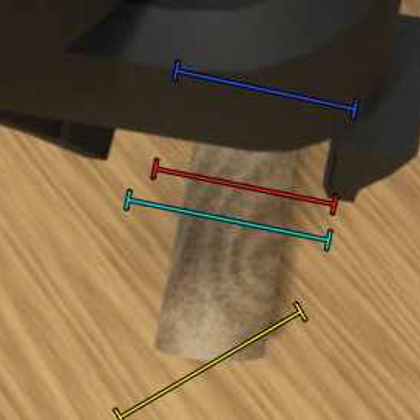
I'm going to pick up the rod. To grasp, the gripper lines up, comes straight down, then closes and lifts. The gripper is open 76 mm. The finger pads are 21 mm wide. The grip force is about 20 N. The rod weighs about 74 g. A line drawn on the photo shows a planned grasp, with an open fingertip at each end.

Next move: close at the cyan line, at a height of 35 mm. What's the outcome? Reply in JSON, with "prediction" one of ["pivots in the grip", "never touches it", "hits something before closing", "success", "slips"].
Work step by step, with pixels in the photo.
Open fingertips: (128, 199) and (328, 240)
Way in: clear.
The fingers overlap it by 6 mm from their tips.
They meet a corner or a slope.
That's too steep for friction to hold.
Answer: {"prediction": "slips"}
